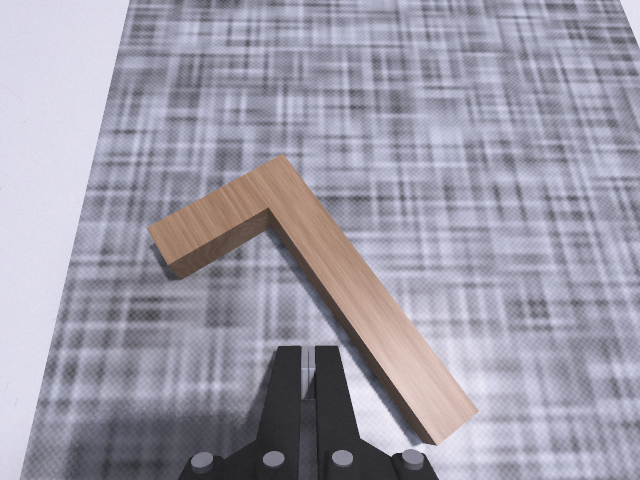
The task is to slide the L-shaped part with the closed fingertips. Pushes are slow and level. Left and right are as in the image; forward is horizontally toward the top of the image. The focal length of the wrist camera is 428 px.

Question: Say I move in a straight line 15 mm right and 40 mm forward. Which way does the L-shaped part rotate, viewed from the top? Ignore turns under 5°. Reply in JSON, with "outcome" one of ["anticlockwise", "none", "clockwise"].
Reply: {"outcome": "anticlockwise"}
